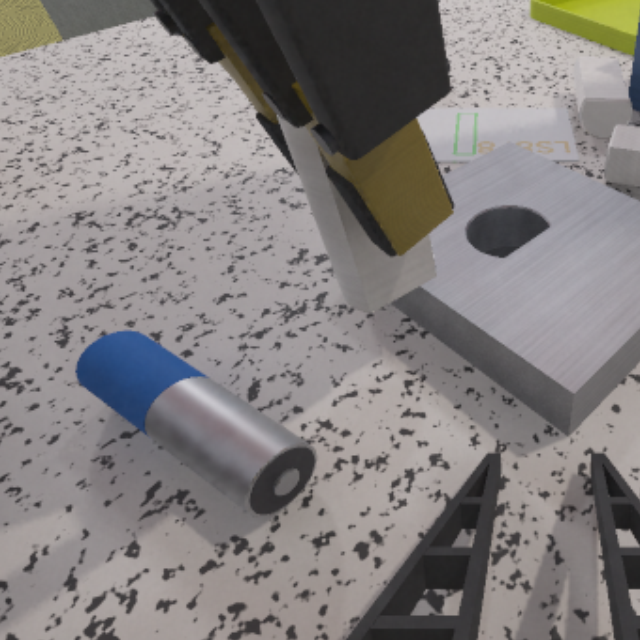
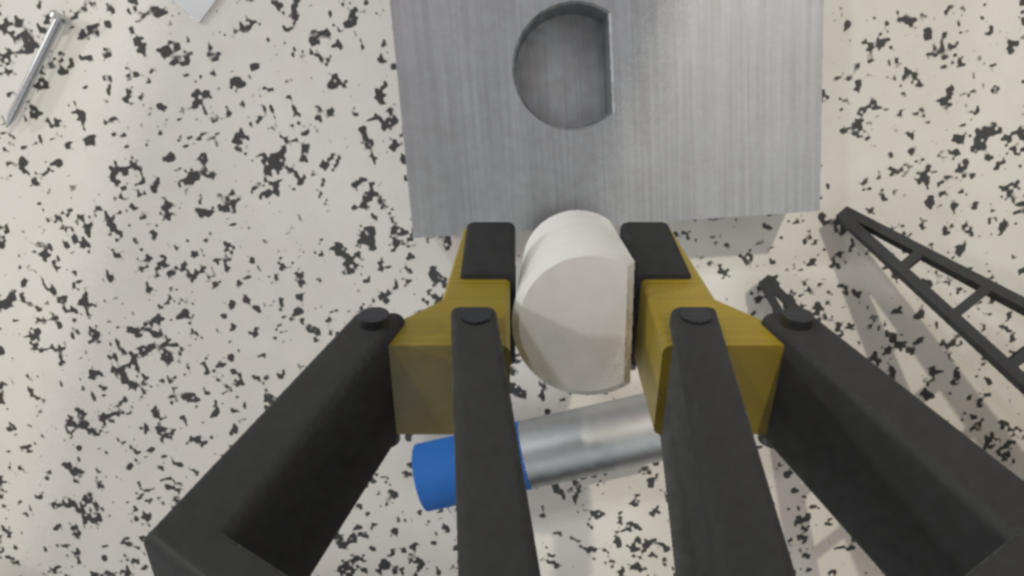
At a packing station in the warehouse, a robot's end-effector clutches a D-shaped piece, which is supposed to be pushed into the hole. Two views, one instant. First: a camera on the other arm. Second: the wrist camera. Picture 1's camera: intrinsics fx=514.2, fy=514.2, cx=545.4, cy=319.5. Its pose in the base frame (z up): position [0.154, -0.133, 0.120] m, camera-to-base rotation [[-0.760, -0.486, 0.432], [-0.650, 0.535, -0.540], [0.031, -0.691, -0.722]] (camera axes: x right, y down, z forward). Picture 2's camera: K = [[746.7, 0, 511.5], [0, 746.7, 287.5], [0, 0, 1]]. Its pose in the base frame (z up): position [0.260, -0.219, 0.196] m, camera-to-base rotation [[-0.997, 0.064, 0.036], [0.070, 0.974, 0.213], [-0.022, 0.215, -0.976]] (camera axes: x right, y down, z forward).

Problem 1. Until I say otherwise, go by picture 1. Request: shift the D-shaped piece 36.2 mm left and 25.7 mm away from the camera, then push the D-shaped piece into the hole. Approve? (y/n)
No. That move goes the wrong way. Turn the D-shaped piece 4° counterclockwise, as seen from its tail end. Shift the D-shaped piece 36.2 mm right and 25.7 mm away from the camera. Then push it straight in.
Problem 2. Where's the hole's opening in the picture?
(509,230)
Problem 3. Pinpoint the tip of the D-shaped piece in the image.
(390,284)
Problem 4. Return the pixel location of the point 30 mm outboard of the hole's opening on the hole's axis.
(507,142)
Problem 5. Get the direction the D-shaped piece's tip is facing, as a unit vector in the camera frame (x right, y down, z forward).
[-0.01, 0.70, 0.71]
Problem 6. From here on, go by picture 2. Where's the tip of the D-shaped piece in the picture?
(576,263)
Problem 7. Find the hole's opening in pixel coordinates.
(574,66)
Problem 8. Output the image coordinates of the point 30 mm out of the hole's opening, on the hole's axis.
(584,55)
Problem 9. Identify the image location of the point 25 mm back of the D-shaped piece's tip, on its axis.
(581,286)
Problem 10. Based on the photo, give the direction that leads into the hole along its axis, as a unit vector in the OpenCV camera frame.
[0.02, -0.22, 0.98]
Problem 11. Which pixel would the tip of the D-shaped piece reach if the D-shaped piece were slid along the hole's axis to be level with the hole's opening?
(575,259)
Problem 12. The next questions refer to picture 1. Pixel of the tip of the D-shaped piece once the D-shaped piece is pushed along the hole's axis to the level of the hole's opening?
(393,297)
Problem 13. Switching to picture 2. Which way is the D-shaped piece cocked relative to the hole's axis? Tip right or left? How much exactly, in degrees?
2° right
